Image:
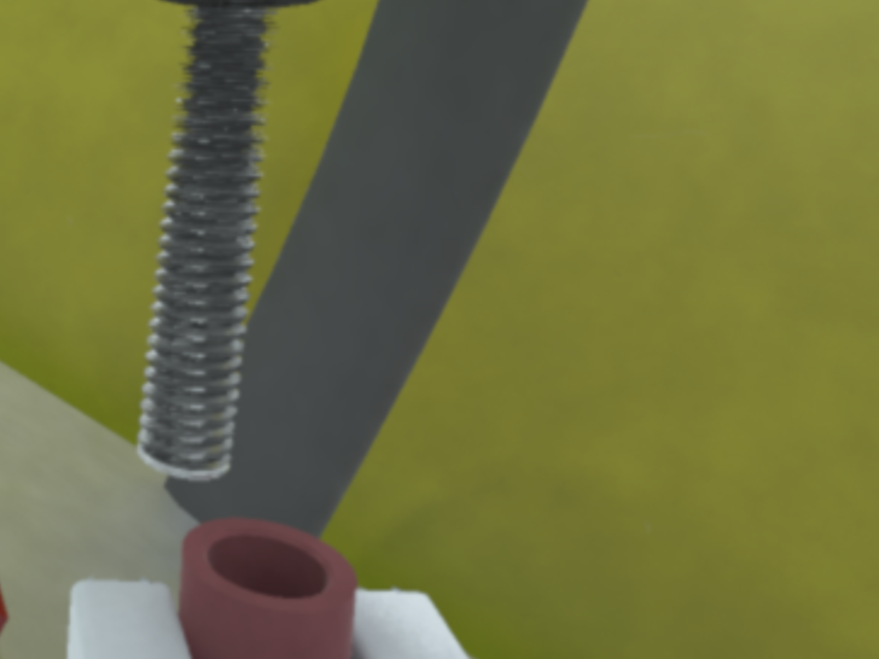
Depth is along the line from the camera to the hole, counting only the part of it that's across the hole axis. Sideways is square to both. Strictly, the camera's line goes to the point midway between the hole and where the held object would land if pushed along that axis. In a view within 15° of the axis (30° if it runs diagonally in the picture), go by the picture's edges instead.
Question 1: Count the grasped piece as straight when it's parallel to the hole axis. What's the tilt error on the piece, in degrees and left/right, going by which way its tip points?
3° left
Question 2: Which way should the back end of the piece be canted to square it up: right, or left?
It should be canted left.
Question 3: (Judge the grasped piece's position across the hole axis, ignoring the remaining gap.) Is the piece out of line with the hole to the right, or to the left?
left
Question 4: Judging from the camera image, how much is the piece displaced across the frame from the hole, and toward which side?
5 mm toward the left
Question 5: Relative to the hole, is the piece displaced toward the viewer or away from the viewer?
Away from the viewer
